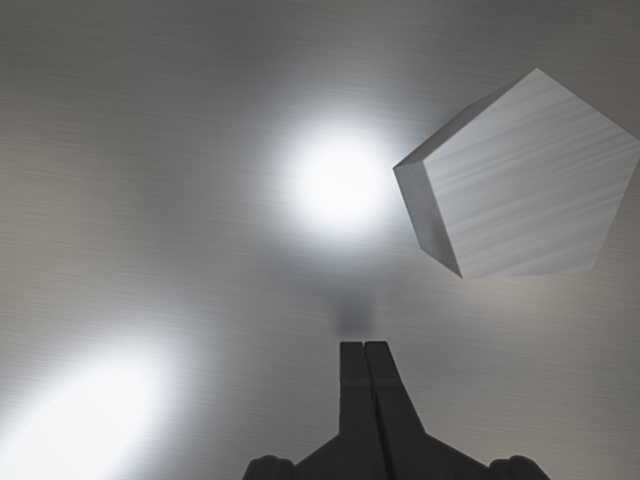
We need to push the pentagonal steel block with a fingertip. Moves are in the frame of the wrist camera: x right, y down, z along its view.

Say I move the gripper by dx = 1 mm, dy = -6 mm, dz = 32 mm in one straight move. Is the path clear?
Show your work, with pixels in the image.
Path of the gripper's tip: [363, 363] to [354, 319]
Height above the table: 16 mm to -16 mm
After 16 mm, a finger hits the table at [360, 321].
Answer: No.

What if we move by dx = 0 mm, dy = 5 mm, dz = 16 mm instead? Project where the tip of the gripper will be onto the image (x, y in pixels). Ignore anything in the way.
[357, 361]
